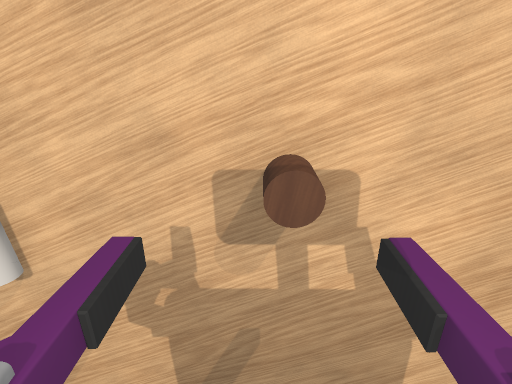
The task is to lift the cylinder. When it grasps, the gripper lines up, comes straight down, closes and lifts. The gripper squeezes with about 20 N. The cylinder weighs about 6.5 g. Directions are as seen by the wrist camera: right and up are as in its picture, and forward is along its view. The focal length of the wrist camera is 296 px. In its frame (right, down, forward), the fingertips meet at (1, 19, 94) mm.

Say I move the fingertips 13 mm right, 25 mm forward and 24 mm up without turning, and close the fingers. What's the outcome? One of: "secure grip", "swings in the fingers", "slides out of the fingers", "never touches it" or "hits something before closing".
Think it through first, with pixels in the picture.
Open fingertips: (201, 178) and (385, 179)
Their height above the table: 16 mm
Way in: clear.
The fingers overlap it by 8 mm from their tips.
Width at the pads: 23 mm
Once gripped, the pads press on it about 5° from head-on.
Weight: about 6.5 g
Center of mass: (291, 189), 6 mm horizontally from the middle of where it's gripped
The pads can hold that.
Answer: secure grip
